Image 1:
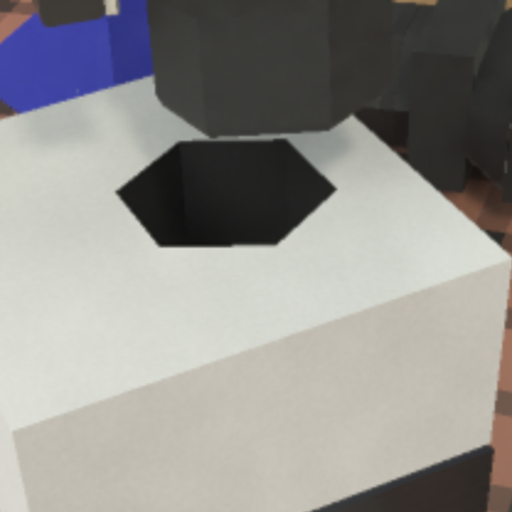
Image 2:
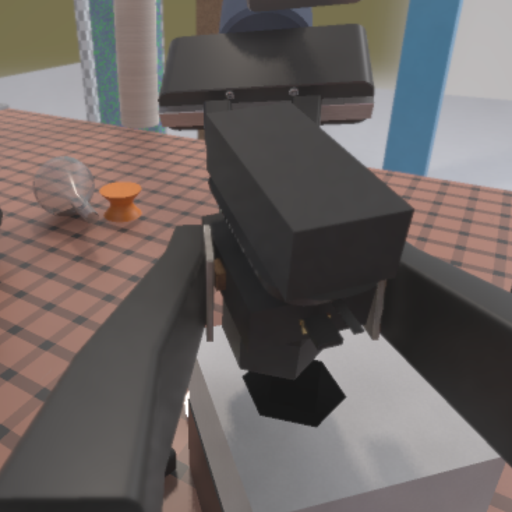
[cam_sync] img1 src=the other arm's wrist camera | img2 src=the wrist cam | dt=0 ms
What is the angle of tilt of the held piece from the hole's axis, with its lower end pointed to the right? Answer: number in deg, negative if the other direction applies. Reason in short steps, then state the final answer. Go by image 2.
Lower end at (272, 339)
50 mm back along its center line: (288, 189)
If it were straight, that would be at (284, 173)
The difference has a component of 6.0 px to the right
At about 4.41 px/mm, that's 6.0 / 4.41 = 1.4 mm
Its top leans asin(1.4 / 50) = 2° that way, so its lower end points to the left
Final answer: -2

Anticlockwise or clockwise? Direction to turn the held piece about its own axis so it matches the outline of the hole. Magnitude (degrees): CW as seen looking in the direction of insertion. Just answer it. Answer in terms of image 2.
1° clockwise

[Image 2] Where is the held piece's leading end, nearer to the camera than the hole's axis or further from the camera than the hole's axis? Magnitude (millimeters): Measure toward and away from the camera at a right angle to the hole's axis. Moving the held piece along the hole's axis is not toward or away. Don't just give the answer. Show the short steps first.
Image 2: lower end at (272, 339), hole at (292, 386)
Image 1: lower end at (273, 99), hole at (225, 190)
Let g be the gap along the axis, d the offset away from image 2's camera, and s the offset to the right in image 2
s ≈ -6.7 mm
In image 2 it looks 11.5 mm out along the axis: 0.72 g + 0.7 d + 0.02 s = 11.5
In image 1 it looks 10.5 mm out along the axis: 0.85 g - 0.52 d + 0.02 s = 10.5
Solving: g = 13.9 mm, d = 2.3 mm
Final answer: 2.3 mm further

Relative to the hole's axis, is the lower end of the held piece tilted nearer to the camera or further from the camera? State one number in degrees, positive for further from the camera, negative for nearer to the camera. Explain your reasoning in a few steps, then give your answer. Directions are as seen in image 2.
Lower end at (272, 339)
50 mm back along its center line: (288, 189)
If it were straight, that would be at (284, 173)
The difference has a component of 12.7 px nearer to the camera
At about 1.58 px/mm, that's 12.7 / 1.58 = 8.0 mm
Its top leans asin(8.0 / 50) = 9° that way, so its lower end points further from the camera
Final answer: 9

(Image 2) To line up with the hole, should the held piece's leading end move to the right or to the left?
Right

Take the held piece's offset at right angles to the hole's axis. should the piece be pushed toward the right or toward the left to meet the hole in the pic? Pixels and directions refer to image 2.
toward the right
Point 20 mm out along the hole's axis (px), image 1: (217, 45)
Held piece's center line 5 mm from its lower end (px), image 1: (270, 57)
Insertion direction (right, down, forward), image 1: [0.08, 0.67, 0.74]
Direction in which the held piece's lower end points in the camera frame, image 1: [0.09, 0.78, 0.62]
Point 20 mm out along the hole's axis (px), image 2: (298, 330)
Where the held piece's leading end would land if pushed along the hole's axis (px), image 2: (270, 377)
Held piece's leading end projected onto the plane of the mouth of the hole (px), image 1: (275, 198)

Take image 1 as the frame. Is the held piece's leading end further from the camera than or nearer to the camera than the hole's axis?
Nearer

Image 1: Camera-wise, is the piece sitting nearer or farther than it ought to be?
nearer

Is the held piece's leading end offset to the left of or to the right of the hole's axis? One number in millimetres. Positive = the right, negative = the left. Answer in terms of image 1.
6.6

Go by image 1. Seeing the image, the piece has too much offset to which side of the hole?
The right
